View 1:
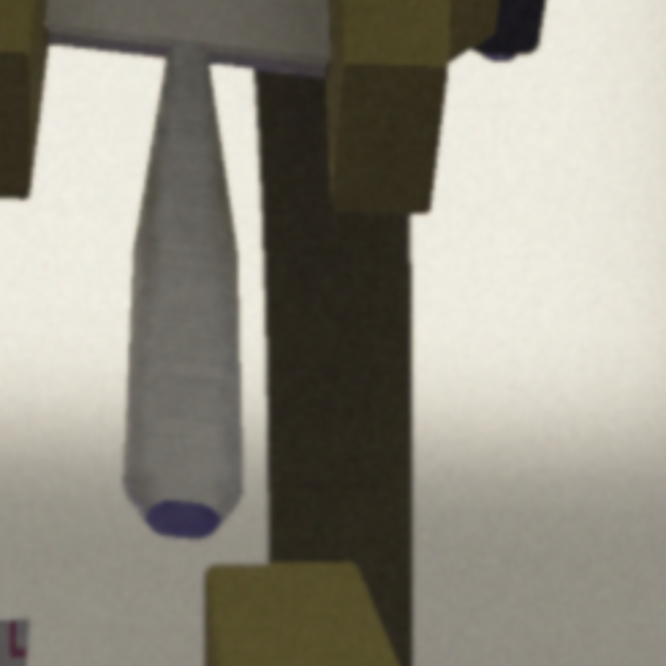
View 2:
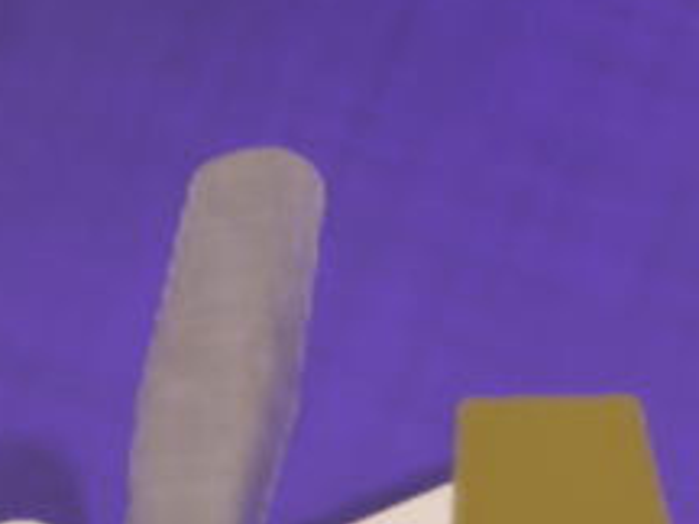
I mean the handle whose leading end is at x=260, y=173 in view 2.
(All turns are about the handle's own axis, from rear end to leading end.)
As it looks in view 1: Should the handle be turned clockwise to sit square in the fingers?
No
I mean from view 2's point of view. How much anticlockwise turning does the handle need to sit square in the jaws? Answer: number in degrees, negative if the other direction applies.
-6.1
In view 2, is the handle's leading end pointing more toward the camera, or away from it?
Away
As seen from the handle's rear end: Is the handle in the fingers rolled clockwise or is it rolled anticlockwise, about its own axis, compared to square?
Anticlockwise
